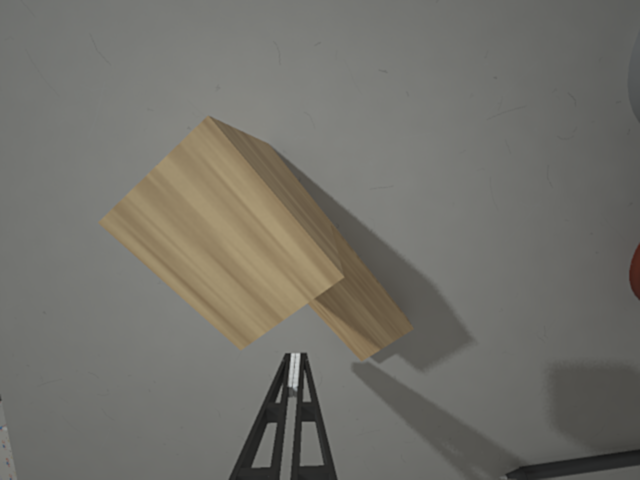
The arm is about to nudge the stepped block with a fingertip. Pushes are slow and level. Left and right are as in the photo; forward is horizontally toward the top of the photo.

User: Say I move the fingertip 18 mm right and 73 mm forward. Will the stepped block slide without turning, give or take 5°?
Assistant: No.

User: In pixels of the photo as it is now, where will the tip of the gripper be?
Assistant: (342, 192)

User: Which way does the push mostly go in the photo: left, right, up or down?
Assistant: up

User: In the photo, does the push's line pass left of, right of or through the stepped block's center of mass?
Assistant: Right of it
